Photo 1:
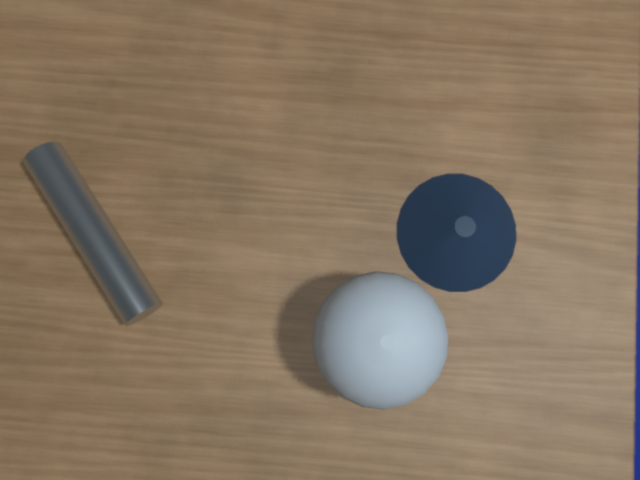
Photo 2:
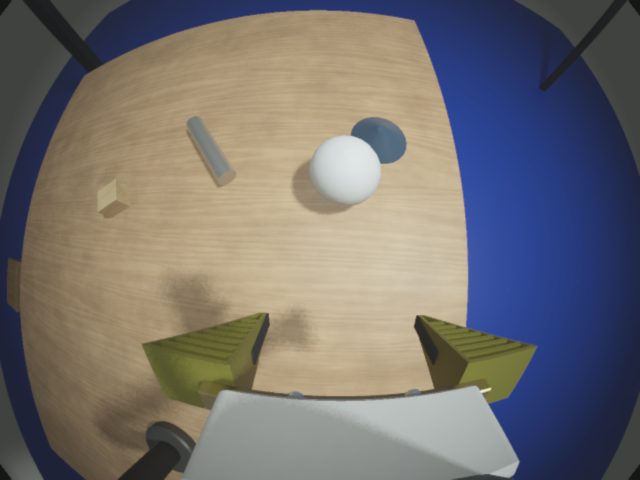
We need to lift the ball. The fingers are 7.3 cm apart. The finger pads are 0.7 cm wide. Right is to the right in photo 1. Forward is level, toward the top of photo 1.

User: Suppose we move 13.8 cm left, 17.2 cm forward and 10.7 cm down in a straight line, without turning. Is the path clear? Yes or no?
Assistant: Yes
